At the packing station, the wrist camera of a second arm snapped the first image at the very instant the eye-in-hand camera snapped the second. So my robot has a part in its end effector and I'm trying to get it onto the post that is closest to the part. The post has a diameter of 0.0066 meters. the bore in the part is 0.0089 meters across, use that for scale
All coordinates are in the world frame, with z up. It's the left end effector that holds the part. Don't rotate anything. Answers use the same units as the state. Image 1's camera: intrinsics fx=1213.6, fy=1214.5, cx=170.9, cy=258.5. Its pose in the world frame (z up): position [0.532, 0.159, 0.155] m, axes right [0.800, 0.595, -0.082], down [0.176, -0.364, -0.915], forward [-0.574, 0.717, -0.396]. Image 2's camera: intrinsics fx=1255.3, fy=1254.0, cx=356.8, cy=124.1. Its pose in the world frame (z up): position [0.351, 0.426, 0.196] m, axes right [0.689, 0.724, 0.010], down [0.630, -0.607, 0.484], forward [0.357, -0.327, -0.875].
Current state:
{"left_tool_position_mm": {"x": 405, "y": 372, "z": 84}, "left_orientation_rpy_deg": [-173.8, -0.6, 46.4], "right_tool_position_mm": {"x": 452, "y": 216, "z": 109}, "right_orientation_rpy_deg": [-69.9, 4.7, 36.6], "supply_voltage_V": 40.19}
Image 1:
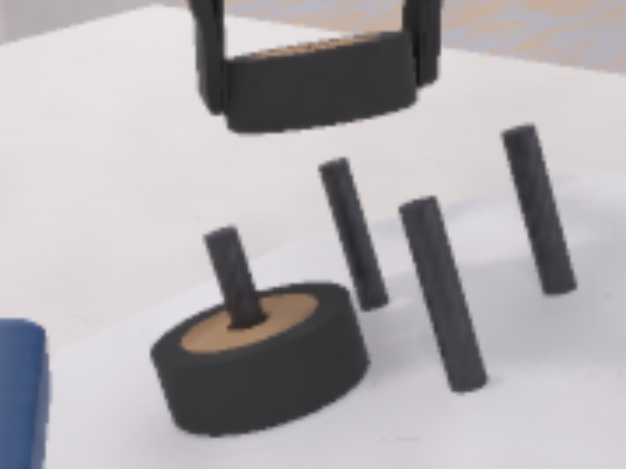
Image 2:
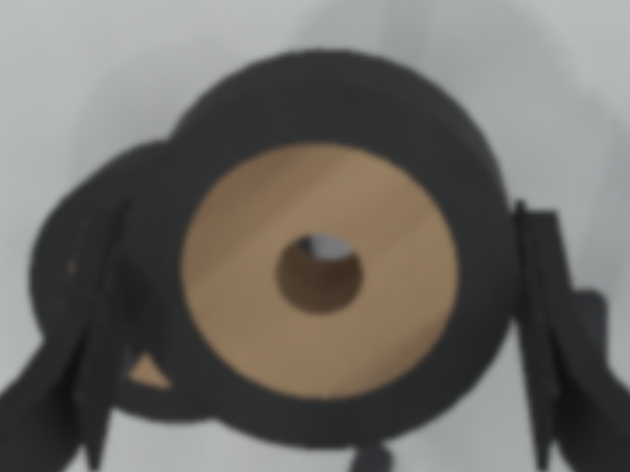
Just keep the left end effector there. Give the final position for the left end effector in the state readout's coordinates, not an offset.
{"x": 405, "y": 372, "z": 84}
